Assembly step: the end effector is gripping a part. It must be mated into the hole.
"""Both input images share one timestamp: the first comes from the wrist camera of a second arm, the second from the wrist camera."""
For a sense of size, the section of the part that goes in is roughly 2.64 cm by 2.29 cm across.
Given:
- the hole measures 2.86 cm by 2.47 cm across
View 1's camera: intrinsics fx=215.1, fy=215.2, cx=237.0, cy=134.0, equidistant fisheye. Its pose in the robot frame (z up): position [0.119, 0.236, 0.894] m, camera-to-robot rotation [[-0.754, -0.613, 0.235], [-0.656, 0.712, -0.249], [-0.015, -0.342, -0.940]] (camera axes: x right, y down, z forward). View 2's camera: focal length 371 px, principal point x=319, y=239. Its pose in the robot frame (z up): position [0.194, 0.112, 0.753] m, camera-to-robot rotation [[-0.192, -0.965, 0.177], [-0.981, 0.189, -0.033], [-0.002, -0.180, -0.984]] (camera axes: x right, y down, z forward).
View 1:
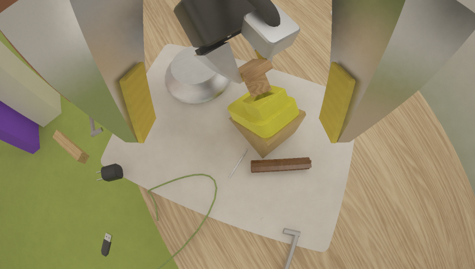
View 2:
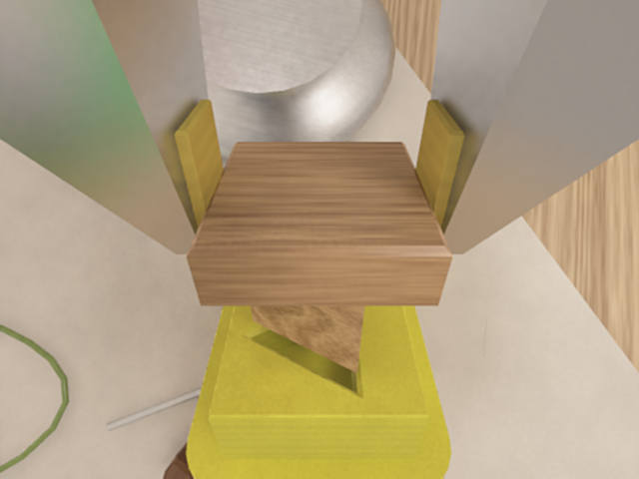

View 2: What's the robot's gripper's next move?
It's lined up and straight, so guide it straight in.
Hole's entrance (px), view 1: x=262, y=94
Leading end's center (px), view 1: x=261, y=91
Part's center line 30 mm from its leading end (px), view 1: x=252, y=70
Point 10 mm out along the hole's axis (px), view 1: x=259, y=88
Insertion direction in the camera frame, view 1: [0.42, 0.74, 0.52]
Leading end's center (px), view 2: x=319, y=322
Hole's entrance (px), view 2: x=318, y=335
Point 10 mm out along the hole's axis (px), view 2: x=318, y=307
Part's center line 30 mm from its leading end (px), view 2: x=319, y=216
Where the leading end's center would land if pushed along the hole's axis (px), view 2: x=319, y=335
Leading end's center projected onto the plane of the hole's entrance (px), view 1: x=262, y=94
